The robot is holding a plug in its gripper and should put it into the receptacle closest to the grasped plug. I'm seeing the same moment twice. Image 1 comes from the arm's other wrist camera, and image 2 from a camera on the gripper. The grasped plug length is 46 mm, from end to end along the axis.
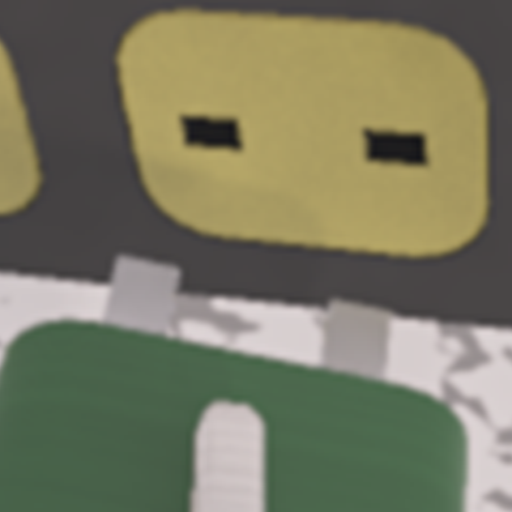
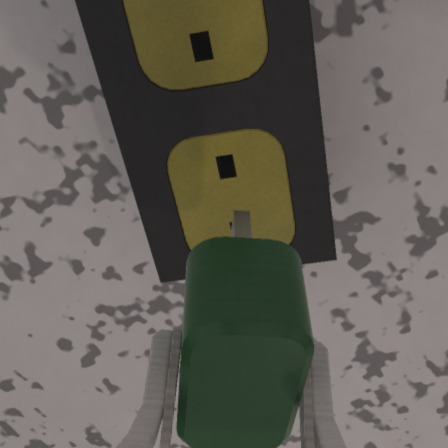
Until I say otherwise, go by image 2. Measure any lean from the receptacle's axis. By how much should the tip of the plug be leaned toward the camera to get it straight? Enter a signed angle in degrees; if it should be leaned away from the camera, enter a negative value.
-8°
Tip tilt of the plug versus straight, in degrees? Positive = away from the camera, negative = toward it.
-8°
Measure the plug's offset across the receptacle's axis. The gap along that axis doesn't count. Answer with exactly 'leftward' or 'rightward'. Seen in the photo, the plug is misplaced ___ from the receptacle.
rightward
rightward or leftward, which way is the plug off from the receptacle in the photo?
rightward
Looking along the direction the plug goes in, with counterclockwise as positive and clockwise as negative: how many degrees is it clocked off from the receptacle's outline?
-16°
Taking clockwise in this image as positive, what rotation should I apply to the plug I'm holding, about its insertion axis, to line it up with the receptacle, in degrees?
-16°
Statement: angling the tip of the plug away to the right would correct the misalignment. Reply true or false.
true
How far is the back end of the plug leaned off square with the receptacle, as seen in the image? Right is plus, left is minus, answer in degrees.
3°
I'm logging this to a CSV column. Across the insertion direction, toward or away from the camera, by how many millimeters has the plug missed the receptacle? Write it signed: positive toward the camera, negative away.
-1
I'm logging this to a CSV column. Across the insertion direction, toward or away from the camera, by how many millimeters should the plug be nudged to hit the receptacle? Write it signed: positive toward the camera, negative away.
1
